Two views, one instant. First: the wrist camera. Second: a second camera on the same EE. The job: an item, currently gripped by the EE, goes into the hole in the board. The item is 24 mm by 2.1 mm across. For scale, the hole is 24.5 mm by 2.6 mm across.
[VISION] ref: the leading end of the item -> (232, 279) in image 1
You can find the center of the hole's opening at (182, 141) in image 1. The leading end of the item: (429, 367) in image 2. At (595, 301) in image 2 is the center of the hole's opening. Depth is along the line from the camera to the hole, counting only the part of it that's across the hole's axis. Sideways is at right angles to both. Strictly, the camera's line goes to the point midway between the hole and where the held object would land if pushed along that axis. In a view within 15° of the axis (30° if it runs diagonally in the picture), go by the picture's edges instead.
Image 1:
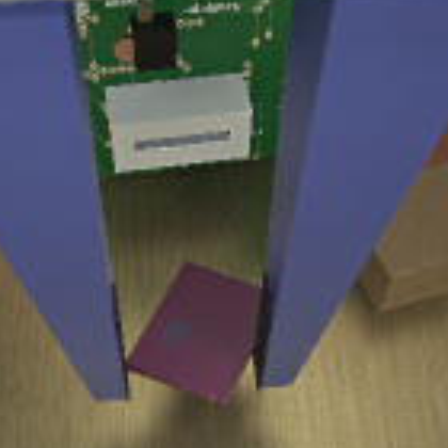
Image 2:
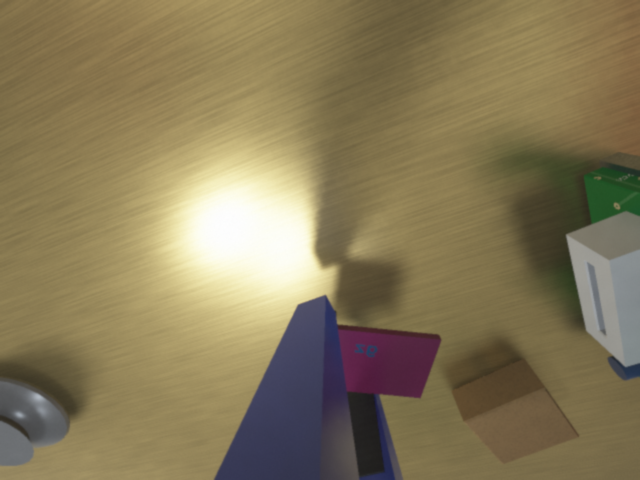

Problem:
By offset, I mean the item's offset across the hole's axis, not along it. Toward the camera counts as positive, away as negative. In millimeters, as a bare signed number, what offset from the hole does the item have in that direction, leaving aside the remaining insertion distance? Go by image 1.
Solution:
-1.4
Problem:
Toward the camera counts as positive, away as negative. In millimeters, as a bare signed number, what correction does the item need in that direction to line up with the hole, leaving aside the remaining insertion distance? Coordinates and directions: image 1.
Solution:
1.4
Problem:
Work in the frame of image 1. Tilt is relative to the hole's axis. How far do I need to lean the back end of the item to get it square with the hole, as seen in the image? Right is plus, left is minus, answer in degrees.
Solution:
33°
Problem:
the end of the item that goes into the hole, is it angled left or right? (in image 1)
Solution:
right
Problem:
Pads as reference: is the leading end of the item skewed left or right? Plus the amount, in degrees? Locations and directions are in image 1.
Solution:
30° right
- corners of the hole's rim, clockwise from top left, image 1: (134, 142), (230, 131), (229, 141), (134, 151)
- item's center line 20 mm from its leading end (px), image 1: (197, 344)
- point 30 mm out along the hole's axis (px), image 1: (201, 230)
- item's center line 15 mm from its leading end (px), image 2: (379, 362)
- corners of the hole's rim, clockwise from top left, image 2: (585, 261), (593, 266), (605, 337), (598, 330)
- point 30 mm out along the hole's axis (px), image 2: (478, 340)
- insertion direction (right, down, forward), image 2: [0.88, -0.41, -0.22]
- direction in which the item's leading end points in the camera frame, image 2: [0.99, 0.10, 0.02]
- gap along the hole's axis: 45.5 mm
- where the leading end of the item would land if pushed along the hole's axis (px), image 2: (596, 312)
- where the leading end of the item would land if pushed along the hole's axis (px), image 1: (200, 141)
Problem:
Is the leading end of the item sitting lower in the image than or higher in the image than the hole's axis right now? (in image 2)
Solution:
lower
